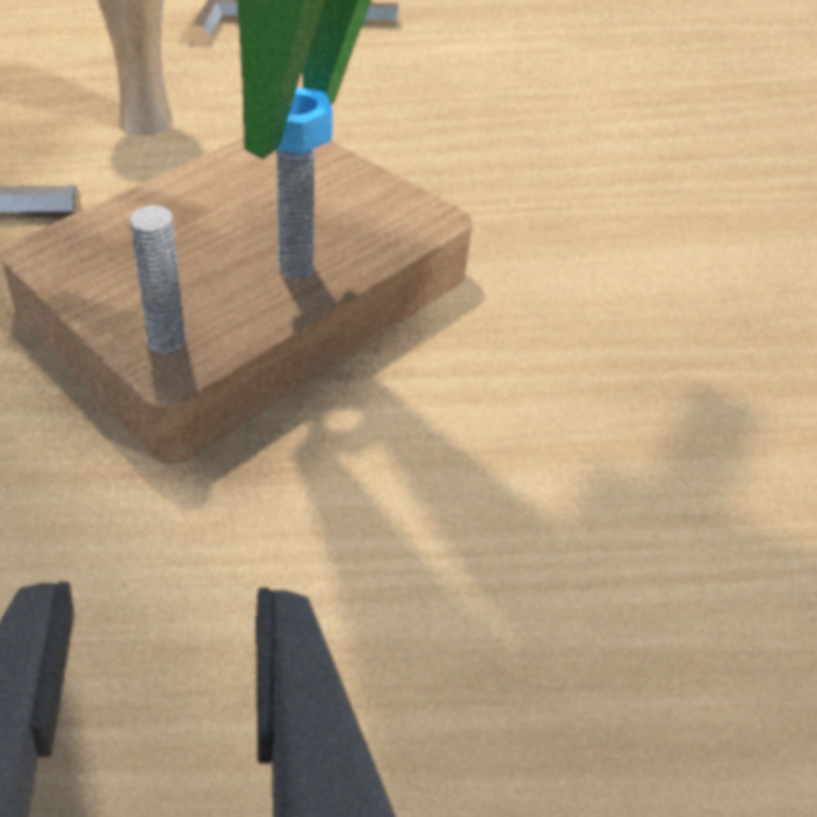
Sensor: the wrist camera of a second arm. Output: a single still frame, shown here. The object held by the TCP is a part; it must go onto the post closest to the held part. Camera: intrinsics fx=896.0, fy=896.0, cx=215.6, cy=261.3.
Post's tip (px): [295, 147]
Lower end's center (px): [295, 135]
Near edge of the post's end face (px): [295, 158]
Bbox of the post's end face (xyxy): [275, 138, 314, 157]
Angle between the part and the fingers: 9°
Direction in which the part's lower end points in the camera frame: [0.06, 0.79, 0.61]
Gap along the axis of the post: 4.2 mm
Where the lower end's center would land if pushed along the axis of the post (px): [295, 154]

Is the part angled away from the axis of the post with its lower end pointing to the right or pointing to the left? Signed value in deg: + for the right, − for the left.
0

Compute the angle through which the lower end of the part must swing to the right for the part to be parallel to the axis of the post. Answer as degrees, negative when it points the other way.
0

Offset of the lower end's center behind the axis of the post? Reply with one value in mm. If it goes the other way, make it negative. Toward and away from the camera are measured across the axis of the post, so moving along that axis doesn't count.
-2.5

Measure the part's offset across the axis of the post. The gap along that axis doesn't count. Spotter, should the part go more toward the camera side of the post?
No

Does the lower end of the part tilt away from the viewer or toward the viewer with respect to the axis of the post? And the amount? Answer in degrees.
0°

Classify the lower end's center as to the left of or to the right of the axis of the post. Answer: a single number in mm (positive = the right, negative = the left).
0.1
